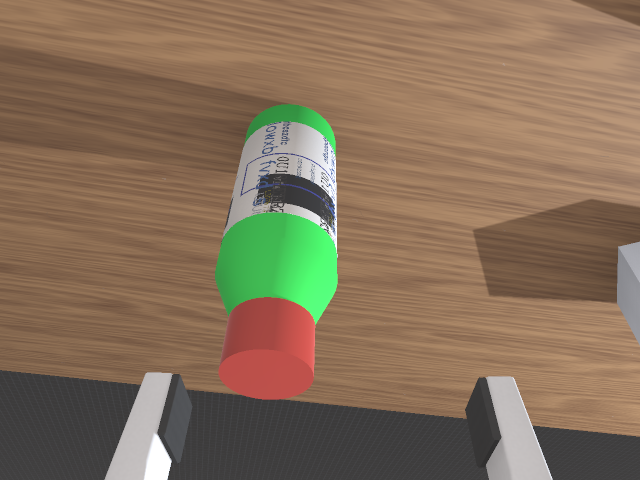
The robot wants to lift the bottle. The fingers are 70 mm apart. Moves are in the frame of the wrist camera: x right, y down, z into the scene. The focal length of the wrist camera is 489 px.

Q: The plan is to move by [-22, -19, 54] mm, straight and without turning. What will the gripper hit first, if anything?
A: Nothing

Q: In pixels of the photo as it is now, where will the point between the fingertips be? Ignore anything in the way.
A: [264, 290]

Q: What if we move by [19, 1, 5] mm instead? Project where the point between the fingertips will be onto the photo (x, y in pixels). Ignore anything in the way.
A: [403, 388]

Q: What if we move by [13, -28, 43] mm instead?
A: [364, 269]

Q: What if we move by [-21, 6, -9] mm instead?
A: [238, 430]
